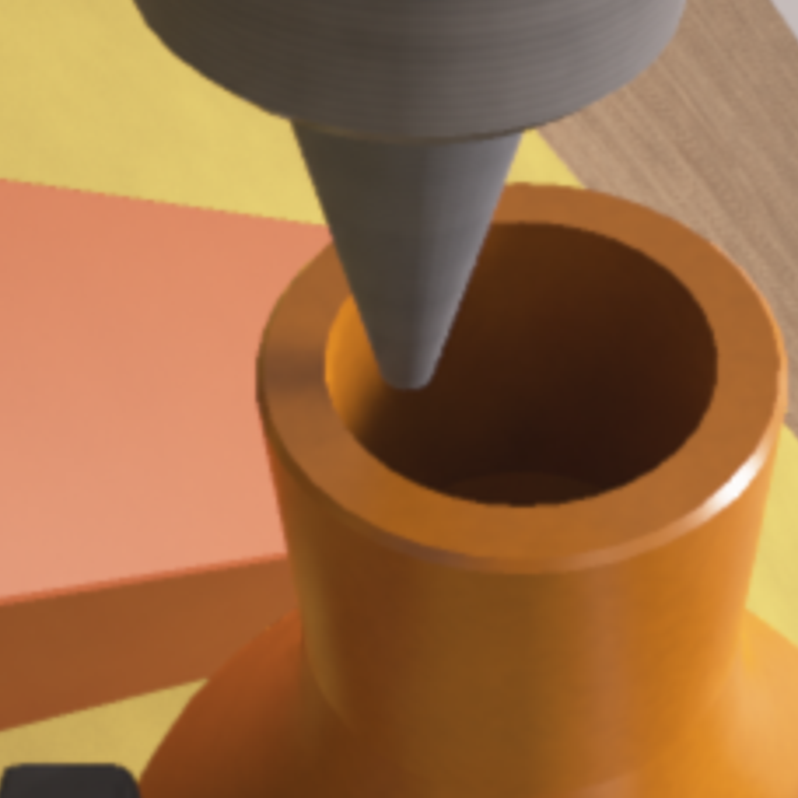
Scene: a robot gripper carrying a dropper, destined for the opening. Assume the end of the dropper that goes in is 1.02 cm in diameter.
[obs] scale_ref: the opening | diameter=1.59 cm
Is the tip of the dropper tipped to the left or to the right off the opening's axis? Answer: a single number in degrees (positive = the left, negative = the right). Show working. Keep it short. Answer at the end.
Tip at [405, 371]
10 mm back along its center line: [407, 149]
If it were straight, that would be at [387, 155]
The difference has a component of 20.2 px to the right
At about 29.02 px/mm, that's 20.2 / 29.02 = 0.7 mm
Its back end leans asin(0.7 / 10) = 4° that way, so its tip points to the left
Answer: +4
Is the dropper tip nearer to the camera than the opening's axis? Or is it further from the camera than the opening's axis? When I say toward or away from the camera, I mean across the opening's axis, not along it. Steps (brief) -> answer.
Tip at [405, 371], opening at [521, 355]
Gap along the axis ≈ 0.2 mm
Pushed straight in, it lands at [406, 375]
Its miss has a component of 15.8 px nearer to the camera
Scale that way ≈ 18.09 px/mm
Offset = 15.8 / 18.09 = 0.9 mm
Answer: nearer
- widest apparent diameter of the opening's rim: 392 px
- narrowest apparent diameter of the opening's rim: 284 px
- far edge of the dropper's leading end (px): [405, 353]
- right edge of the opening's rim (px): [717, 349]
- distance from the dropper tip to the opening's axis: 4.8 mm
